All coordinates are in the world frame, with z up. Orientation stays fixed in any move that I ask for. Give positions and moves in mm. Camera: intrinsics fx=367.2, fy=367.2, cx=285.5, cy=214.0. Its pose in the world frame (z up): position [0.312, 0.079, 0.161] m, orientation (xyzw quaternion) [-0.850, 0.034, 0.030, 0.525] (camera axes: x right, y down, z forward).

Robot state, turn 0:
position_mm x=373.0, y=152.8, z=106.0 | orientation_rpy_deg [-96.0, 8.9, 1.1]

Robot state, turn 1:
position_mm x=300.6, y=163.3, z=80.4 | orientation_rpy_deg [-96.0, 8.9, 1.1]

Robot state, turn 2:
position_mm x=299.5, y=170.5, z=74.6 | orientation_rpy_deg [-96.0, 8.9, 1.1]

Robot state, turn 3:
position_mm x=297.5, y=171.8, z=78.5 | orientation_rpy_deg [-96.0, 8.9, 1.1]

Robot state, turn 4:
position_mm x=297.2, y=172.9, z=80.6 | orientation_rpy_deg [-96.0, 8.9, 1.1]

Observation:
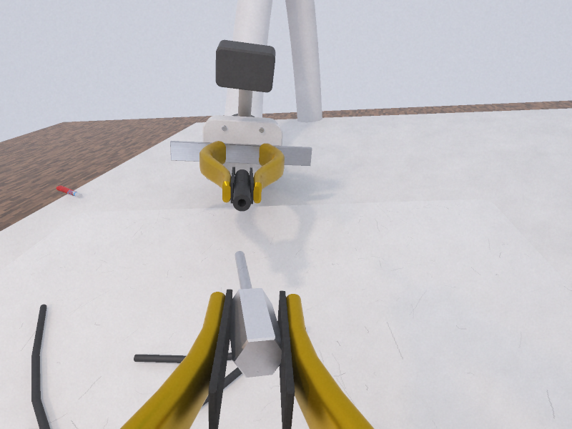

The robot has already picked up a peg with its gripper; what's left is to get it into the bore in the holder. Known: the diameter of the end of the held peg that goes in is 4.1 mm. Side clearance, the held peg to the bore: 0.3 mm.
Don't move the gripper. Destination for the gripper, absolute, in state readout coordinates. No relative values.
x=297.2, y=172.9, z=80.6
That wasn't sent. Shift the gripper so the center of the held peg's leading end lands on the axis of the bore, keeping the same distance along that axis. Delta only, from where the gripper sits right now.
x=0.9, y=0.2, z=0.8
